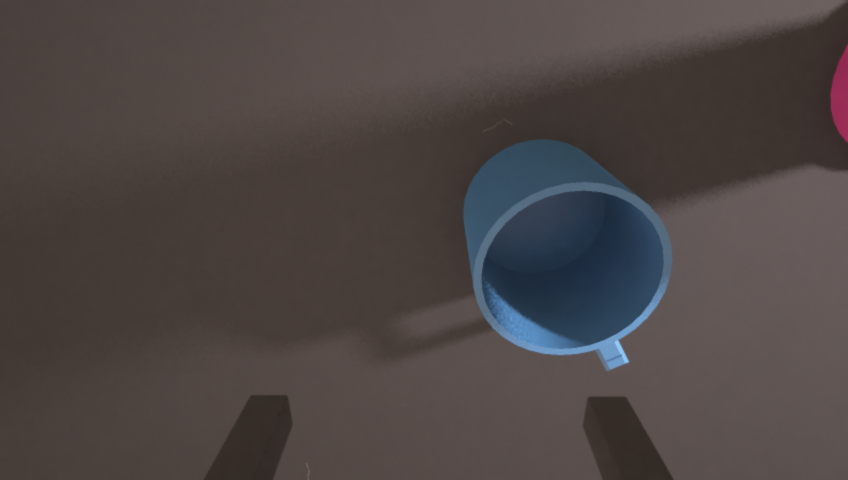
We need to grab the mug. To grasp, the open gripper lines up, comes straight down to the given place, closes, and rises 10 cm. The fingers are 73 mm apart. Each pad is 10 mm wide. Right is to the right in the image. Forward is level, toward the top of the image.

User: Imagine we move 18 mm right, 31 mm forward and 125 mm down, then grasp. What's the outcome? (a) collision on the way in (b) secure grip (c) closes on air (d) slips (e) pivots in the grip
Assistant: a

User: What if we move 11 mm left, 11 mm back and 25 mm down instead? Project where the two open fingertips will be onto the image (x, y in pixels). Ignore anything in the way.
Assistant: [281, 375] and [518, 376]

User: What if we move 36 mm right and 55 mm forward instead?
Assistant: [435, 207] and [809, 204]

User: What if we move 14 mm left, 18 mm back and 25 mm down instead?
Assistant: [275, 393] and [507, 394]

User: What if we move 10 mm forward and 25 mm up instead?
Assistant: [246, 469] and [632, 473]

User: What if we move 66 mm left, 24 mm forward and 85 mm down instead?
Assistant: [178, 202] and [361, 201]

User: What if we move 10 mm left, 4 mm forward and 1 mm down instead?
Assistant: [248, 394] and [543, 396]

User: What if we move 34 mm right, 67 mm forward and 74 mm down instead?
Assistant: [430, 94] and [651, 92]
